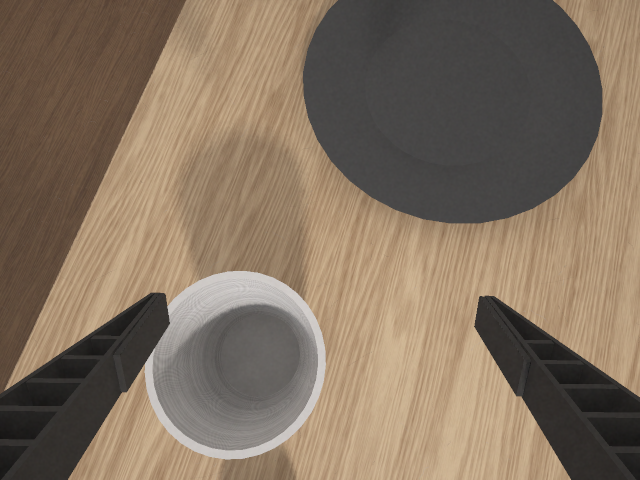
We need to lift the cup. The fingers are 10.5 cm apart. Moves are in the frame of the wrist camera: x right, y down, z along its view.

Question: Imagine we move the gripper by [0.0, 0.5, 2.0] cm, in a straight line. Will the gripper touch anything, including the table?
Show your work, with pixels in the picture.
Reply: Path of the gripper's tip: [321, 309] to [321, 313]
Height above the table: 13.6 cm to 11.5 cm
Nothing is in the way.
Answer: No.
